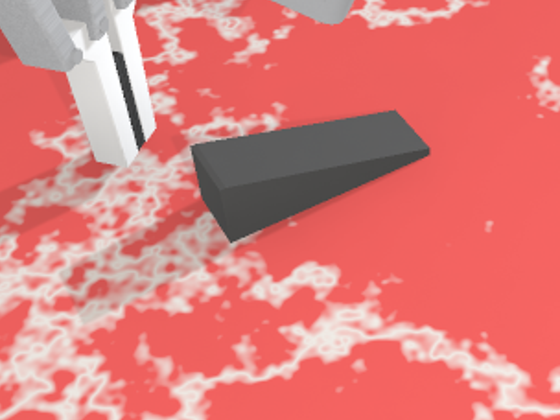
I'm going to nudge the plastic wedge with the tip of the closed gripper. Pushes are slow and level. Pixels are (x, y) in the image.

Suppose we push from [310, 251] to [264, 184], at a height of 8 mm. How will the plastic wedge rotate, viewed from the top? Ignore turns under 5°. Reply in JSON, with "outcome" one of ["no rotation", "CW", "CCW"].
{"outcome": "CW"}
